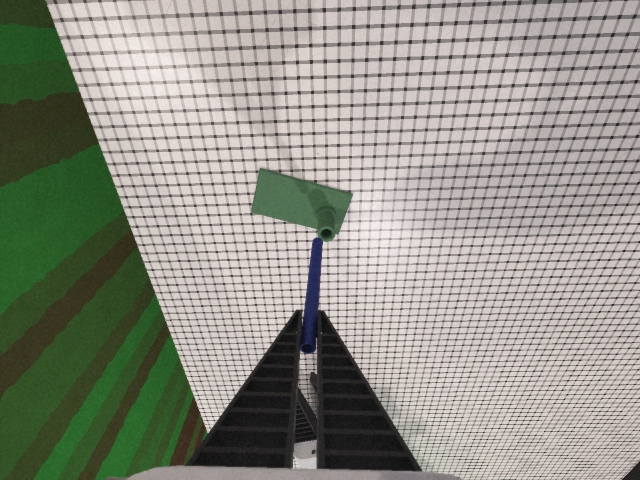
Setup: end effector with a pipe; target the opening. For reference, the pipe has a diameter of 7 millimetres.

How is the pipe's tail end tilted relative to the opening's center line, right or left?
left
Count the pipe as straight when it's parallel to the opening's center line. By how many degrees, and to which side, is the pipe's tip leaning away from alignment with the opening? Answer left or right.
2 degrees, right
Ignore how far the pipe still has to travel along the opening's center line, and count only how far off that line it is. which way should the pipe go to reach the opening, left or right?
right
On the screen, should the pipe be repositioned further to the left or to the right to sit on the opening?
It should be repositioned further to the right.
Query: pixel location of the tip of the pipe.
[317, 242]
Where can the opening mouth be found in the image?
[326, 234]
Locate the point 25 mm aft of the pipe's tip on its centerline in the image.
[315, 262]
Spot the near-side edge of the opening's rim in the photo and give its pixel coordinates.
[326, 229]
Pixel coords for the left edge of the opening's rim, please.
[321, 234]
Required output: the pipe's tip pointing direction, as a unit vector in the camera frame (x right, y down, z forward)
[0.05, -0.51, 0.86]
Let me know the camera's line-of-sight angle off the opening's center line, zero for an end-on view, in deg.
29
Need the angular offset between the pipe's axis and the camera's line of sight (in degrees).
30
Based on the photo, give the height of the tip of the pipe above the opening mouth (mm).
11
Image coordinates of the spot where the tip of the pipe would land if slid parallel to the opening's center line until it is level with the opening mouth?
[317, 234]
